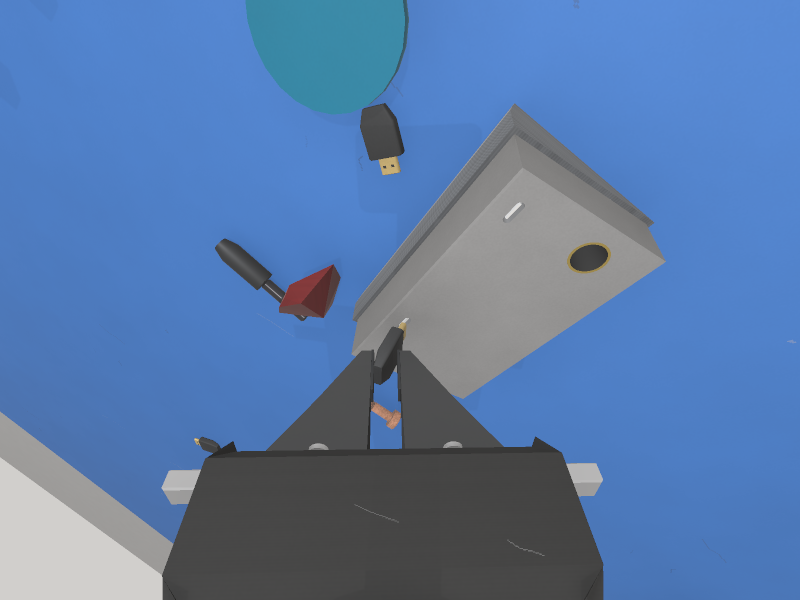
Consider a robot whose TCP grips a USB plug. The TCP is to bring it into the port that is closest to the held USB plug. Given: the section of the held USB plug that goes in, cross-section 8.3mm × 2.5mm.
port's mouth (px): (403, 323)
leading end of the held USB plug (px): (403, 329)
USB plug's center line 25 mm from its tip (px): (378, 372)
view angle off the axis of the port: 50°
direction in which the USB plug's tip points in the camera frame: [0.36, -0.57, 0.74]
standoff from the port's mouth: 3.0 mm
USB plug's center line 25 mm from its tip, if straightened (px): (398, 382)
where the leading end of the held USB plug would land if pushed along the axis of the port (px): (403, 323)

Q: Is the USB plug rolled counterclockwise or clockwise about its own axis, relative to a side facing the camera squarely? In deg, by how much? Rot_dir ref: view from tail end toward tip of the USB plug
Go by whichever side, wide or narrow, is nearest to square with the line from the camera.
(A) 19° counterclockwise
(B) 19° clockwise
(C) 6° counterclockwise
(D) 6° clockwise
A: A

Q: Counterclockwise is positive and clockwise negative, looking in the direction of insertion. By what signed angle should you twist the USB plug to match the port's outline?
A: -30°

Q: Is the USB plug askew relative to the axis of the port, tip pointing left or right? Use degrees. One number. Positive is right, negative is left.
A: +17

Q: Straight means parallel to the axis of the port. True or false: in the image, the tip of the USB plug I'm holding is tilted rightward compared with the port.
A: True

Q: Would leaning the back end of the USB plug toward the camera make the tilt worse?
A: Yes

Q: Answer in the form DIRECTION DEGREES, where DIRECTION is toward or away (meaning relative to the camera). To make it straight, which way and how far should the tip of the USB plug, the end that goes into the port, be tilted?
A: toward 8
